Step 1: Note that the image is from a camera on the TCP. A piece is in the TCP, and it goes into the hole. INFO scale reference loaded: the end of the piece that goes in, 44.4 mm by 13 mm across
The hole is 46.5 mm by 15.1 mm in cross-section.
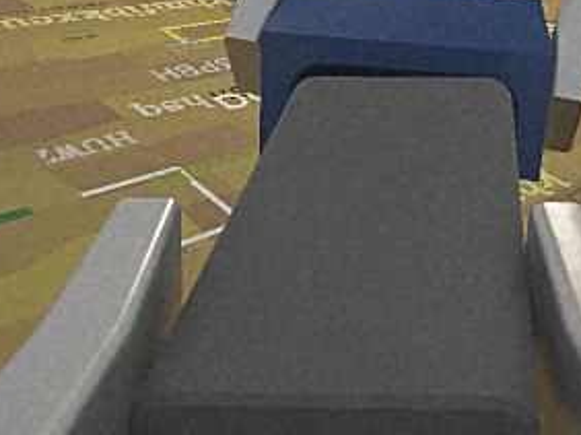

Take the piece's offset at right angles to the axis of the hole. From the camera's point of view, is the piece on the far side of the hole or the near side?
The near side
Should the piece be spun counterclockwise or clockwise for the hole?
Clockwise
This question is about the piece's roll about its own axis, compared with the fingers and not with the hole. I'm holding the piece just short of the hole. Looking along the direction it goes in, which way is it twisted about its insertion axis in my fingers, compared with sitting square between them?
Counterclockwise
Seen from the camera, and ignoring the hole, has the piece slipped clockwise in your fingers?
No
